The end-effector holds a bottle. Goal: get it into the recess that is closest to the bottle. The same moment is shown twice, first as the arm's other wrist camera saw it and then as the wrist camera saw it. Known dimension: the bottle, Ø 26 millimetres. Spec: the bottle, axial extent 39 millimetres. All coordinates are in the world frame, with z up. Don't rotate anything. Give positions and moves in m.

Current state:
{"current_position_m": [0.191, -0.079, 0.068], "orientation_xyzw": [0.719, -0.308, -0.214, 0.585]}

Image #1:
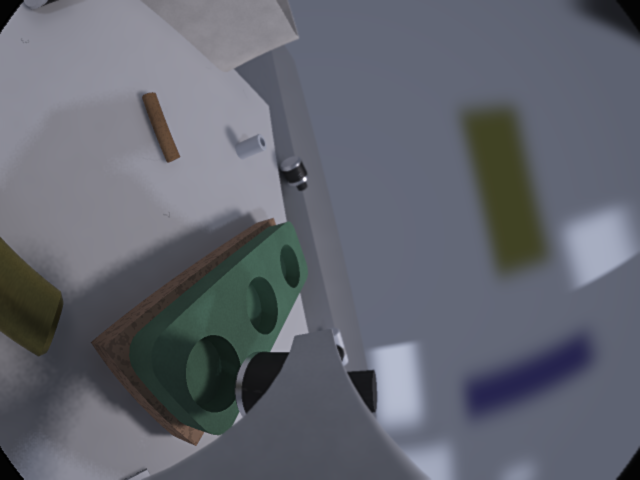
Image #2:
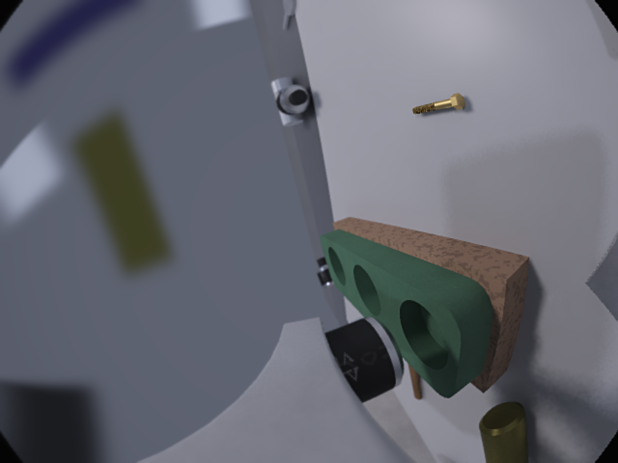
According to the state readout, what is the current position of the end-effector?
[0.191, -0.079, 0.068]

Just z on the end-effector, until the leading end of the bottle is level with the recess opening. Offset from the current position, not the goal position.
[0.000, 0.000, -0.015]

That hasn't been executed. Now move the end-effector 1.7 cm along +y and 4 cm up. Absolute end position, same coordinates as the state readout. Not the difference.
[0.191, -0.062, 0.108]
